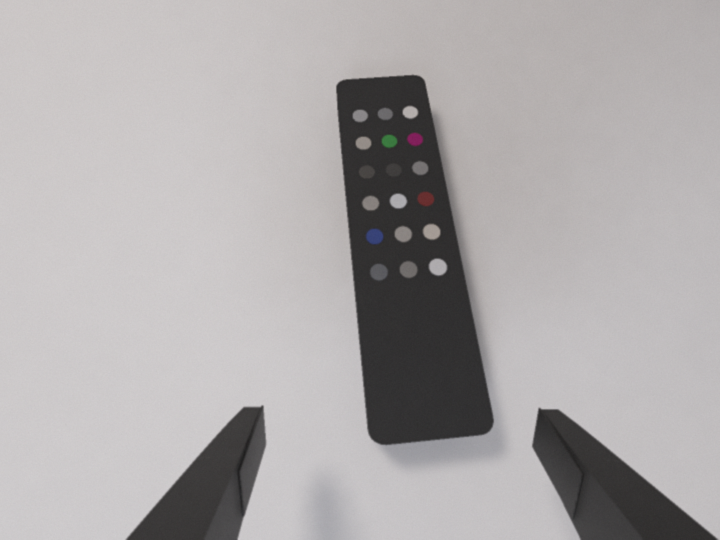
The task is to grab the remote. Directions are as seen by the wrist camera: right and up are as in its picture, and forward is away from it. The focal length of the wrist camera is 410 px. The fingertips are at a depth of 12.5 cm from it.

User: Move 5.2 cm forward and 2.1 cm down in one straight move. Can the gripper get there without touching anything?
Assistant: No
